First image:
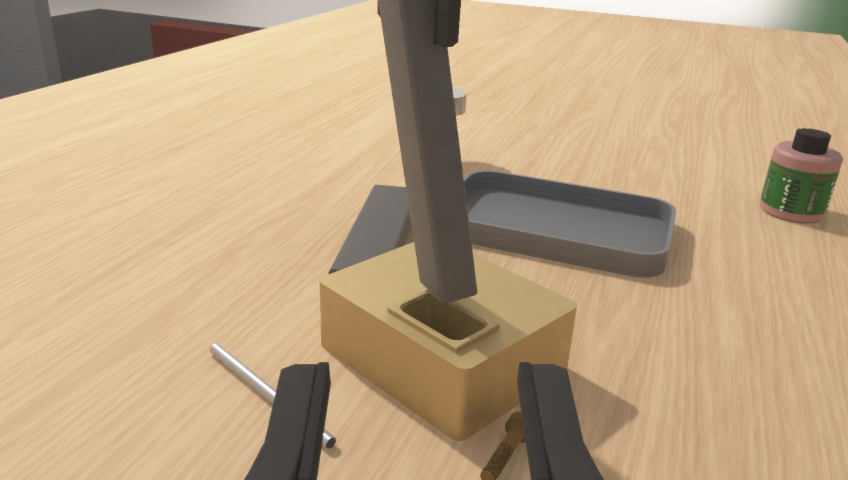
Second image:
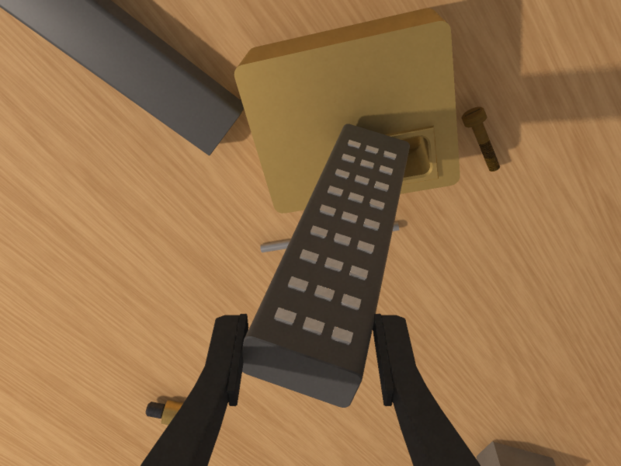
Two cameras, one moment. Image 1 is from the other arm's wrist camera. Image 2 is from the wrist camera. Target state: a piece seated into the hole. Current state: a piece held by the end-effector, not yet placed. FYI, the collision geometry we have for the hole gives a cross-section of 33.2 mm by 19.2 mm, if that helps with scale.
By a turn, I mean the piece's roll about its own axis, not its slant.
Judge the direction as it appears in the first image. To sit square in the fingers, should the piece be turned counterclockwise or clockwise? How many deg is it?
11 deg counterclockwise
